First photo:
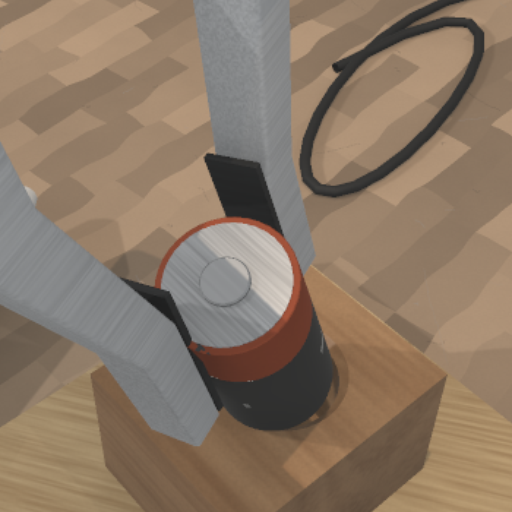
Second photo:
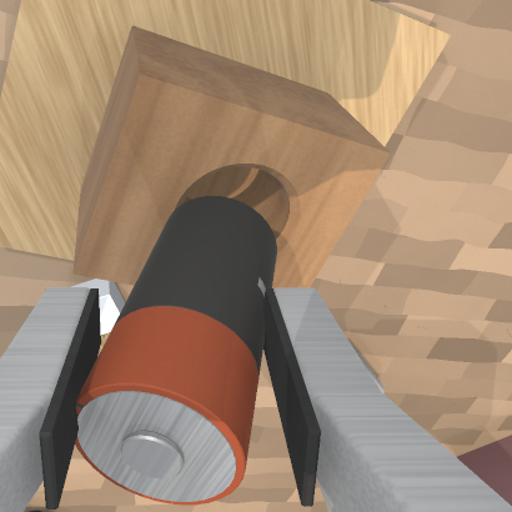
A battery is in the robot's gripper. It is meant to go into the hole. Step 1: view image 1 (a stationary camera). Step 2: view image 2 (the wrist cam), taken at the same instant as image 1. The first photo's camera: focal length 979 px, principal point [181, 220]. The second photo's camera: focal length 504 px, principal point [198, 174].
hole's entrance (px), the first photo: [279, 371]
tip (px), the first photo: [272, 372]
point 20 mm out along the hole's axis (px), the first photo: [282, 314]
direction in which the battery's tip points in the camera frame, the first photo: [0.24, 0.44, 0.86]
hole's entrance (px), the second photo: [237, 221]
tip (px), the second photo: [219, 244]
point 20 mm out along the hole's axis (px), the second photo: [258, 277]
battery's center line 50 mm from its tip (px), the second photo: [153, 450]
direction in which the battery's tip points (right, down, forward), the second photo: [0.22, -0.46, 0.86]
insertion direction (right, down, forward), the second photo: [-0.15, -0.50, 0.86]
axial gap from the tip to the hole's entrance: 0.71 cm
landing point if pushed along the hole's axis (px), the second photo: [213, 226]
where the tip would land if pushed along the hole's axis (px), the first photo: [271, 391]

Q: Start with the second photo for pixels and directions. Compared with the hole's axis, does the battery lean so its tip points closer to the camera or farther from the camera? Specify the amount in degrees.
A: farther, 8°

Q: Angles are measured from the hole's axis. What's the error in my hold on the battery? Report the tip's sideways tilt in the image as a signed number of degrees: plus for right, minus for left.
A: 20°

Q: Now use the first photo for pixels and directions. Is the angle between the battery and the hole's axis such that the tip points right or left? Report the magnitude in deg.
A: right, 10°

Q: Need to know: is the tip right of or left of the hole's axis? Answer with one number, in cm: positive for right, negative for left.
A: -0.13

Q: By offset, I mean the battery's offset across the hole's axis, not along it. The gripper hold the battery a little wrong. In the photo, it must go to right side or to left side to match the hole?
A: Right side
